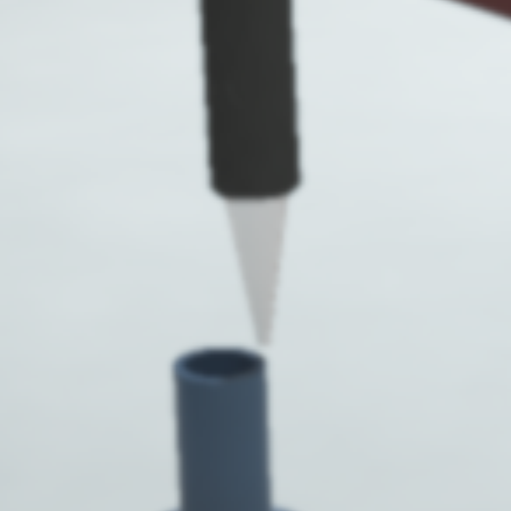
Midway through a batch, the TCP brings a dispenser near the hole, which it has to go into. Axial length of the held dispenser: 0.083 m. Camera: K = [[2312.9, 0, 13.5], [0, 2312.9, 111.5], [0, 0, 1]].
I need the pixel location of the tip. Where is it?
(263, 345)
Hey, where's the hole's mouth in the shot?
(219, 363)
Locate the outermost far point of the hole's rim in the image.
(219, 349)
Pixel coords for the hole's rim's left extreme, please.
(182, 364)
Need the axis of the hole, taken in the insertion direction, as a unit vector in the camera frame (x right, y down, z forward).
[0.06, 0.96, 0.27]
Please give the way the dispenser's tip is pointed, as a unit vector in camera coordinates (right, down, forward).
[0.07, 0.98, 0.17]
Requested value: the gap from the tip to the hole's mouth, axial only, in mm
1.1 mm
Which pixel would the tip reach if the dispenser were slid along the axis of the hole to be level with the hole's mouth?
(264, 353)
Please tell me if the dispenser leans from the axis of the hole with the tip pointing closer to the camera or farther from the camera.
Closer
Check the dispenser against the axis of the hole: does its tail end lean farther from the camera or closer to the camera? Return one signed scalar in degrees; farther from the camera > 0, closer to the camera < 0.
6
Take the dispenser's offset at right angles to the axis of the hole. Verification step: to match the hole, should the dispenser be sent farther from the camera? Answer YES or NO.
NO
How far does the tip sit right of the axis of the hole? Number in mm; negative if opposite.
5.8
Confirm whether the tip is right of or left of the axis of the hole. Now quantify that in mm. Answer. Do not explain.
Right, 5.8 mm
